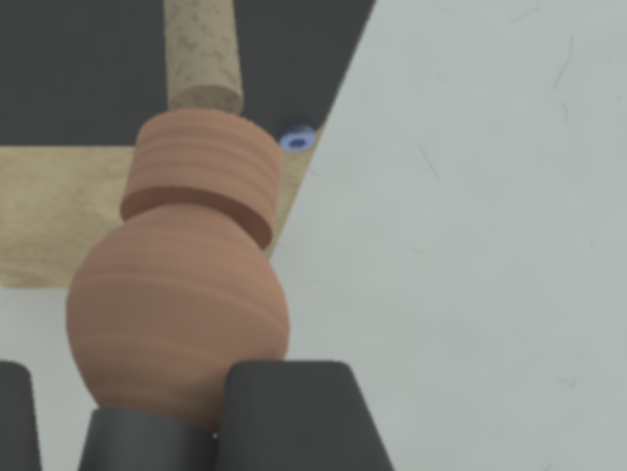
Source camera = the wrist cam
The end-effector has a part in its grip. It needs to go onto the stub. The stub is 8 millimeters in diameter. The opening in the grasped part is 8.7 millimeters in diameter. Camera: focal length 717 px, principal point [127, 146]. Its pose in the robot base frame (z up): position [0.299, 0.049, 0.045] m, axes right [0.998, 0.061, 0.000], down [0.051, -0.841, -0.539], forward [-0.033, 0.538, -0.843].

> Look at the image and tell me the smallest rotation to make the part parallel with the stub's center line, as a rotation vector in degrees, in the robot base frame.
[-1, 0, 13]
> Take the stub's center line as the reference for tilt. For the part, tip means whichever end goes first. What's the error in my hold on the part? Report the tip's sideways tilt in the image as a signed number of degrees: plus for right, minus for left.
13°
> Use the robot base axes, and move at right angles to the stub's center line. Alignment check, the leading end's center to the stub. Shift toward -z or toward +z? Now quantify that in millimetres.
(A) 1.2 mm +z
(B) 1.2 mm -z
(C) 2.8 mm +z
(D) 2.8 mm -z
D
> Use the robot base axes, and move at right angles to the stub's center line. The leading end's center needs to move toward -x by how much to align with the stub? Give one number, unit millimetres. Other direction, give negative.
-0.3
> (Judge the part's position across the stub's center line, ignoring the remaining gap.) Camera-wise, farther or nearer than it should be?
Nearer
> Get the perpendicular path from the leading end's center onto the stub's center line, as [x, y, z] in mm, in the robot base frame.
[0.3, 0.0, -2.8]
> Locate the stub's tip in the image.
[205, 107]
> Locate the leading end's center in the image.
[209, 150]
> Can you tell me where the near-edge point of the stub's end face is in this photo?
[203, 84]
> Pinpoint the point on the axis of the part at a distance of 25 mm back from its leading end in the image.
[158, 406]
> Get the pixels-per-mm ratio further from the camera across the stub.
5.4
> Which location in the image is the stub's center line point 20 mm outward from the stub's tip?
[218, 283]
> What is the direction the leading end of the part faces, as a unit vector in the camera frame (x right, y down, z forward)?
[0.22, -0.83, 0.52]
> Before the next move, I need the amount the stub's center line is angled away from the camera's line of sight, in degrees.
55°
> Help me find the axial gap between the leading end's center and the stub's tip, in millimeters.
7.2 mm
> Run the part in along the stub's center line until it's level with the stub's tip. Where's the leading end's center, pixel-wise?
[205, 91]
